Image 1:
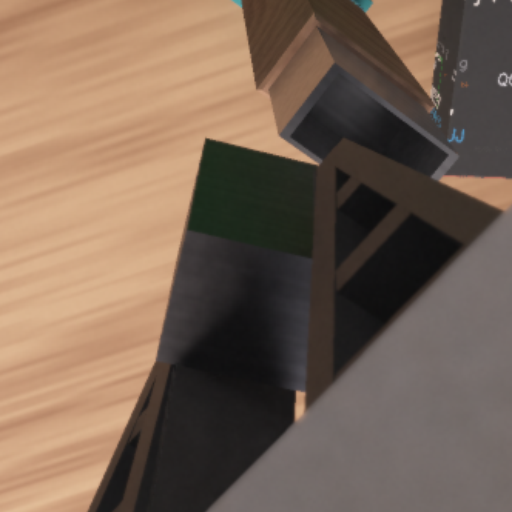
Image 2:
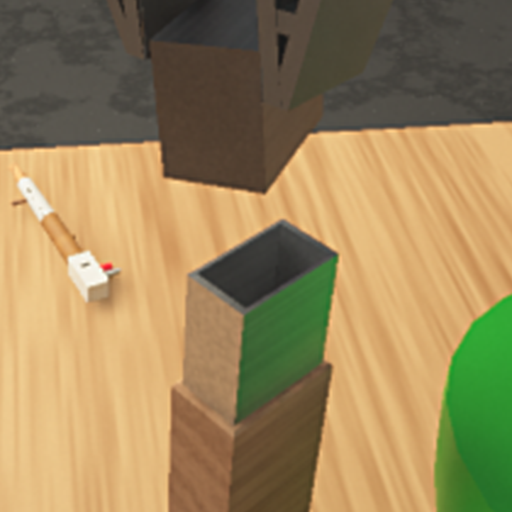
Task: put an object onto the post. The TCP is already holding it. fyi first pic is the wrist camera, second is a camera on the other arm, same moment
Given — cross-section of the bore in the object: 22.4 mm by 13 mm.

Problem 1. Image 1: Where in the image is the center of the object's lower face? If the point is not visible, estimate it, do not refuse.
(295, 221)
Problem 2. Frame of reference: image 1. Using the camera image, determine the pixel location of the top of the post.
(370, 146)
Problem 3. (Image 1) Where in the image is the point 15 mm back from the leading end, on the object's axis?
(294, 288)
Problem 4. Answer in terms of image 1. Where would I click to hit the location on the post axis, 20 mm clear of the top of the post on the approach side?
(395, 199)
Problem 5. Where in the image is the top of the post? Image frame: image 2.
(264, 263)
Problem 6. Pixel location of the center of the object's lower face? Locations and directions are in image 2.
(246, 147)
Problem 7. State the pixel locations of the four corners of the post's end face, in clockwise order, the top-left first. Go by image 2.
(186, 274), (282, 218), (339, 253), (243, 315)
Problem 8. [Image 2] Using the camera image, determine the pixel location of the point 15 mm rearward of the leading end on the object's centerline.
(241, 57)
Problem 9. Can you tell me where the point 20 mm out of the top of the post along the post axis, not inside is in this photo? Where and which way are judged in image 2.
(274, 155)
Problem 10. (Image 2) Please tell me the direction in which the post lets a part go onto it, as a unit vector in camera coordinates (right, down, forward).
[0.01, 0.80, 0.59]
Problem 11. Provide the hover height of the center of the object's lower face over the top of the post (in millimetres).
13.5
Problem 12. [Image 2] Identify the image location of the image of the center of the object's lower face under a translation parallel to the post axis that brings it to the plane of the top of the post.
(240, 217)
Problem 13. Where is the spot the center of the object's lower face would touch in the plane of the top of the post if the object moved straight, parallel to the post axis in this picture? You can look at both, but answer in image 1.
(287, 183)
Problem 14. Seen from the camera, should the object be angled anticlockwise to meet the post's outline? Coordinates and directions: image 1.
No
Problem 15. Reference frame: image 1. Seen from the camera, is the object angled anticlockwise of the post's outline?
Yes
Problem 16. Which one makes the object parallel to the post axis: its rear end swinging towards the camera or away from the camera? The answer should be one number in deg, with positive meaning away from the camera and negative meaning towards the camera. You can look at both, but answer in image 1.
-5
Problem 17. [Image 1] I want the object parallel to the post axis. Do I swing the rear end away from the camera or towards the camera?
towards
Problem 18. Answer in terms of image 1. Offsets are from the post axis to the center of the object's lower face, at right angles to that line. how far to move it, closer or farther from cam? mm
closer, 1.3 mm
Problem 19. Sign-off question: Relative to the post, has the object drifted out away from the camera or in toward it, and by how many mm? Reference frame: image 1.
Out away from the camera, 1.3 mm
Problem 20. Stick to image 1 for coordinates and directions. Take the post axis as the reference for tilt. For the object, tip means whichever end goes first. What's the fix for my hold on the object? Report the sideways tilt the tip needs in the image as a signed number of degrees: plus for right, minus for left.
-7°
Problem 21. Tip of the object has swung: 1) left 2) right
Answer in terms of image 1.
2
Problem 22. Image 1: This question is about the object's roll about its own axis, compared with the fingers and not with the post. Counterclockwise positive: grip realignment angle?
-23°
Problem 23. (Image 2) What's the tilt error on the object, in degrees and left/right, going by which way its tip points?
6° right
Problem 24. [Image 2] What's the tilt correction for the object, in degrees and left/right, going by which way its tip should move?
6° left
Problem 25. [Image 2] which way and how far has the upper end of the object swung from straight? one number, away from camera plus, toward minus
+5°
